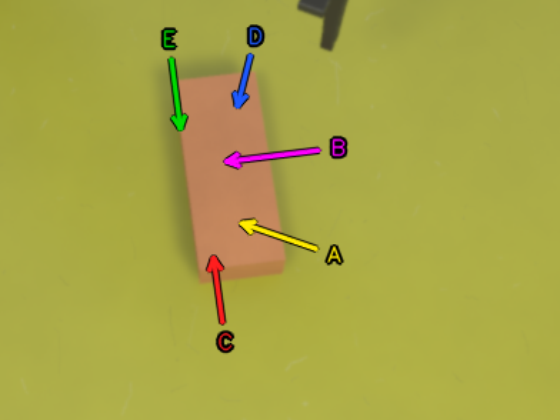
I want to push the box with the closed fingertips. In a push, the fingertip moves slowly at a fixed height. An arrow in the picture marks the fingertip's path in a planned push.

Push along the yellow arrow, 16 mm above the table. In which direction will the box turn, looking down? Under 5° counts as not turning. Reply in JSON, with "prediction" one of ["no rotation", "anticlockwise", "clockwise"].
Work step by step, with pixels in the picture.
The push goes from [316, 248] to [242, 223].
In the picture, it goes mostly left.
The center of mass is at [227, 176].
The push's line passes below the center of mass.
Pushing left, below the center of mass, turns it clockwise.
Answer: {"prediction": "clockwise"}
